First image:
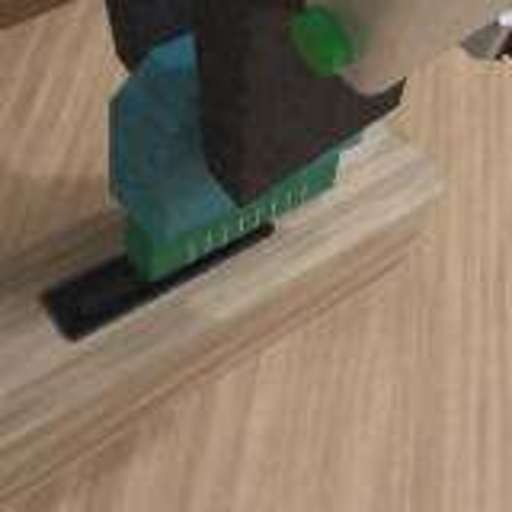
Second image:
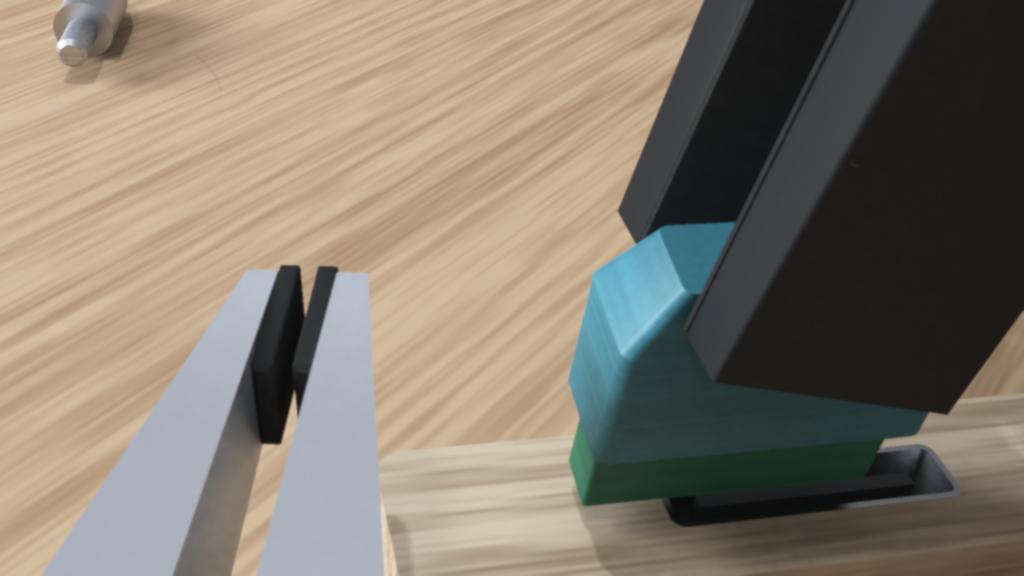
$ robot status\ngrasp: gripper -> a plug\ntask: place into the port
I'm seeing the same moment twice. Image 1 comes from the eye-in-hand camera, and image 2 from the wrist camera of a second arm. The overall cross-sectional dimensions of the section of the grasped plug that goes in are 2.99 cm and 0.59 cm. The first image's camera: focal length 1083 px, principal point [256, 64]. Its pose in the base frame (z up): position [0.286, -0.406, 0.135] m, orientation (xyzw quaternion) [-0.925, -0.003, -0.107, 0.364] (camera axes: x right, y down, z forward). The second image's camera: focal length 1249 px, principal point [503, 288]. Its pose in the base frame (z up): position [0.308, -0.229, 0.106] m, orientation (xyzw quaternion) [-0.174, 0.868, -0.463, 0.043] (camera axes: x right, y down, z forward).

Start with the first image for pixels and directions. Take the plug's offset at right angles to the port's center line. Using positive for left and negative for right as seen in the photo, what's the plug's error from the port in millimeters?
-7.2 mm
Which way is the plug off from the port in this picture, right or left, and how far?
Right, 7.2 mm
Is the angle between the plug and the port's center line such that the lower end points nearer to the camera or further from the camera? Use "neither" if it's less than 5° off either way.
nearer
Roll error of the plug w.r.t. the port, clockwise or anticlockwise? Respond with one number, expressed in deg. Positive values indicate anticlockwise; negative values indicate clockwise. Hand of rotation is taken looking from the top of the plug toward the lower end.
-0.5
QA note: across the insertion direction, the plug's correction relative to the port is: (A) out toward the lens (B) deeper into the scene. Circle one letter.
A
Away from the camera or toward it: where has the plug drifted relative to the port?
Away from it
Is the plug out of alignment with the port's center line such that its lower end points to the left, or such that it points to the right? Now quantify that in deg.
7.4° right
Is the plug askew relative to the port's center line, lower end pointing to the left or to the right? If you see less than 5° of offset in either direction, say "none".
right
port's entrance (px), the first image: [162, 261]
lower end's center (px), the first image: [233, 219]
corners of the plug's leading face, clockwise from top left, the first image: [123, 253], [306, 161], [335, 187], [149, 284]
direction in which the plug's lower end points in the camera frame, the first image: [-0.10, 0.78, 0.62]
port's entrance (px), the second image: [808, 483]
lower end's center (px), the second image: [718, 469]
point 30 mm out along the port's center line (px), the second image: [884, 238]
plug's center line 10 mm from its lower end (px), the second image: [743, 405]
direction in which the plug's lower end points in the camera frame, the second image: [-0.12, 0.71, 0.69]
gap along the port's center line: 2.8 mm
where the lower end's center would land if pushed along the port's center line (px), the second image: [713, 489]
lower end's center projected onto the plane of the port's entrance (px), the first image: [229, 231]
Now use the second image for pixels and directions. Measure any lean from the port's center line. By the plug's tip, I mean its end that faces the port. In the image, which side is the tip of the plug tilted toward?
Left
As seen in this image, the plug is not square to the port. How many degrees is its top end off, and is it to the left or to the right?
5.3 degrees, to the right
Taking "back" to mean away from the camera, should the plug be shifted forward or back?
back
